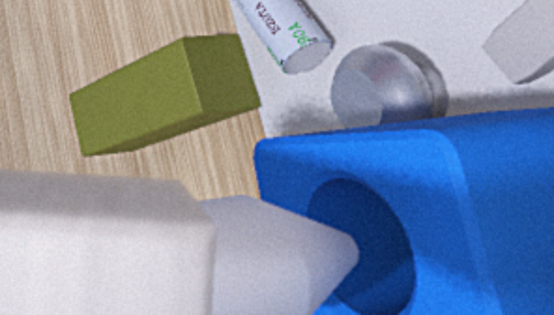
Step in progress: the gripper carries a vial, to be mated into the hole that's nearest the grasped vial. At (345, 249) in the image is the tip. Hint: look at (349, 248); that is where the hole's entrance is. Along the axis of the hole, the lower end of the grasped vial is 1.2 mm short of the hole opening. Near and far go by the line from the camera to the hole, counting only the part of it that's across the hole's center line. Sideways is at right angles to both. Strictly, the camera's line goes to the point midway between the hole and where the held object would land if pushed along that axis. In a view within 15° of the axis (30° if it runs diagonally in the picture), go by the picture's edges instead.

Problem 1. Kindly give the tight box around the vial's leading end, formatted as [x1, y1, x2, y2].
[332, 232, 358, 266]
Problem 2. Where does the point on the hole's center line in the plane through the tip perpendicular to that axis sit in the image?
(345, 249)
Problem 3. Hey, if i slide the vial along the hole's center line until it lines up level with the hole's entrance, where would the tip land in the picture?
(349, 248)
